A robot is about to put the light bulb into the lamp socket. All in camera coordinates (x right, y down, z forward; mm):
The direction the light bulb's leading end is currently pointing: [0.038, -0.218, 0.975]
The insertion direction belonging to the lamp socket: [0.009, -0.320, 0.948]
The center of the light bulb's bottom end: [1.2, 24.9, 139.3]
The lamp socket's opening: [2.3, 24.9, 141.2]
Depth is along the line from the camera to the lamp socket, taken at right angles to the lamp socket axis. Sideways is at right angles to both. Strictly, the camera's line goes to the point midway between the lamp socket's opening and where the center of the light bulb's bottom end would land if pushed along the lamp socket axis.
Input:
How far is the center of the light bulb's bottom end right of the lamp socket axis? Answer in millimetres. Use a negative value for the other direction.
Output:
-1
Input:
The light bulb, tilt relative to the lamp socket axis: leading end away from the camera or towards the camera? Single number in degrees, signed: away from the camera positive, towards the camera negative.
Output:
6
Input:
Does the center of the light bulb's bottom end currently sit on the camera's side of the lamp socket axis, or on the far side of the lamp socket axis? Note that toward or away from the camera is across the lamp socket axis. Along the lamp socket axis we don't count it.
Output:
Camera's side
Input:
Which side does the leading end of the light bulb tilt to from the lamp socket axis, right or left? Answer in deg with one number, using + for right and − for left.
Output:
2
